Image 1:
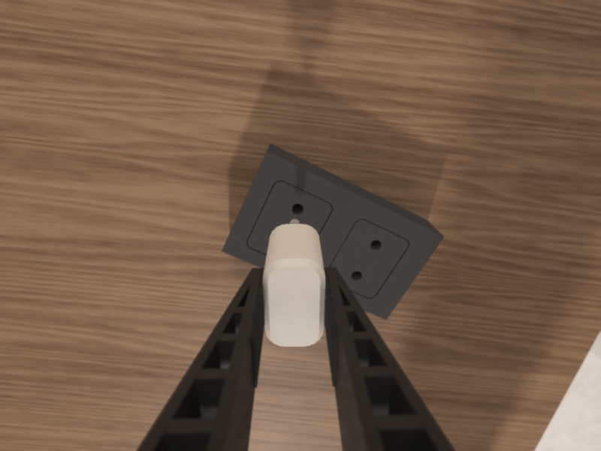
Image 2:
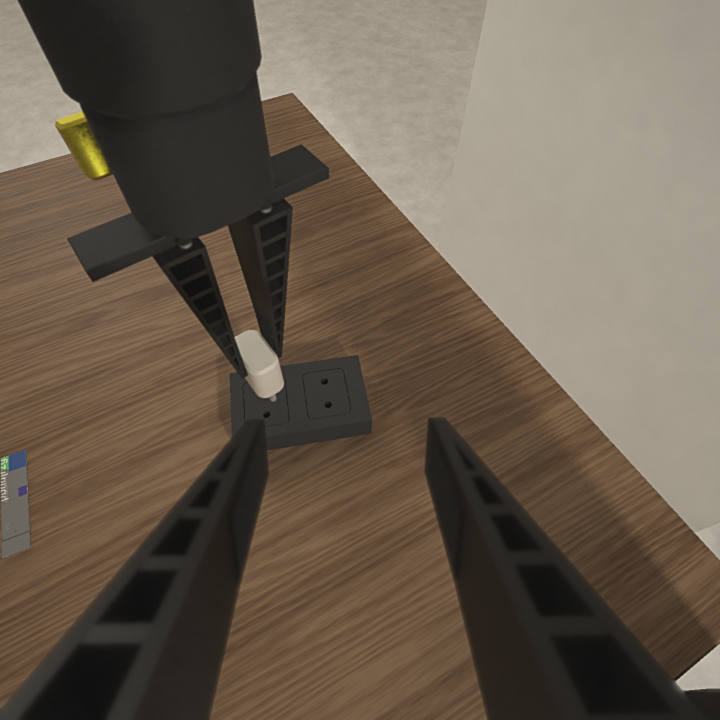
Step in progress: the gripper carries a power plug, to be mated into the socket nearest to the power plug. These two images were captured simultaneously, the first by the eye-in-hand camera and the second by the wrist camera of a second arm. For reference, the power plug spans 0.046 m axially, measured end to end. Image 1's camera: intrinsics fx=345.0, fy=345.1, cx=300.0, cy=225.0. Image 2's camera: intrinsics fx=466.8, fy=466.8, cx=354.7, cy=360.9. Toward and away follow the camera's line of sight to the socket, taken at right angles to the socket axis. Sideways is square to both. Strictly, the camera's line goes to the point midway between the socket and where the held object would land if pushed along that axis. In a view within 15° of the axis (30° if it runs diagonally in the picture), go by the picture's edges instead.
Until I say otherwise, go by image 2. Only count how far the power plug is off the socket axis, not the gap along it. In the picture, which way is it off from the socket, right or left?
right

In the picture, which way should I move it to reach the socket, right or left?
left

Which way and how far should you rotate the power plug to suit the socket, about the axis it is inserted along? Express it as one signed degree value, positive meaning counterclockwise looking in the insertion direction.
-26°
